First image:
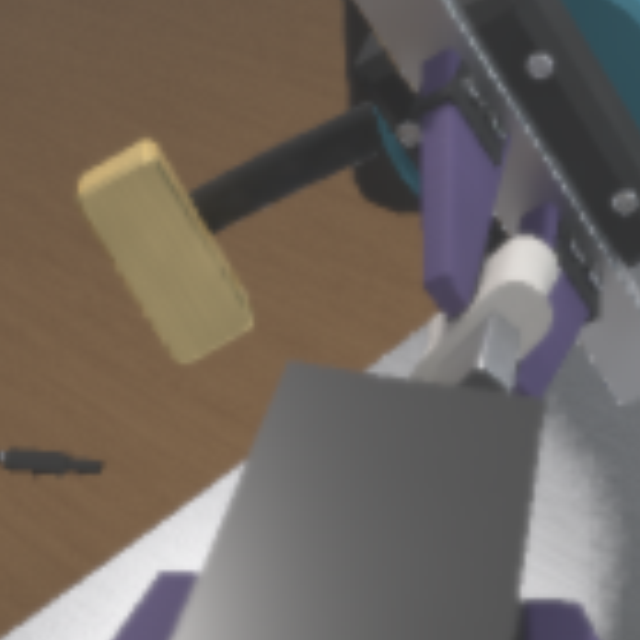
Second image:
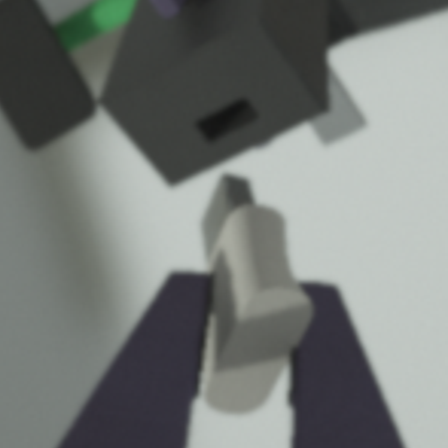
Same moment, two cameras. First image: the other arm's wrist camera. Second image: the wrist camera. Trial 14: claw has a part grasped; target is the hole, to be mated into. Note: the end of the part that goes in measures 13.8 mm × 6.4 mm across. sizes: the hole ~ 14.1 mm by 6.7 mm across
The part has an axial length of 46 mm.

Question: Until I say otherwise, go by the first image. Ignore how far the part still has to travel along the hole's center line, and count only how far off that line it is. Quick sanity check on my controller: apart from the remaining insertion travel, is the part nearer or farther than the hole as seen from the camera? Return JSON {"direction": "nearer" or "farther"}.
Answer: {"direction": "farther"}
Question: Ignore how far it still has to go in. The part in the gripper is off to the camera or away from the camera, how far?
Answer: Away from the camera, 2.5 mm.
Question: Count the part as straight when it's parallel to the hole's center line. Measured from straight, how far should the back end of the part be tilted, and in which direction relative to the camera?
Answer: 13°, toward the camera
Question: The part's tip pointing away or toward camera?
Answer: toward
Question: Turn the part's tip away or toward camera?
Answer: away
